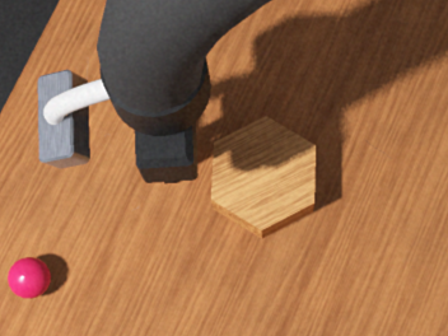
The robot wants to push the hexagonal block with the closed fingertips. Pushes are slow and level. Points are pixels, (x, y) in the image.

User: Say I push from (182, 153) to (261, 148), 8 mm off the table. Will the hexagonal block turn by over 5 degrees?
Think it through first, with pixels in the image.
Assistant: In the image, it goes mostly right.
The center of mass is at (264, 177).
The push's line passes above the center of mass.
Pushing right, above the center of mass, turns it clockwise.
Answer: Yes
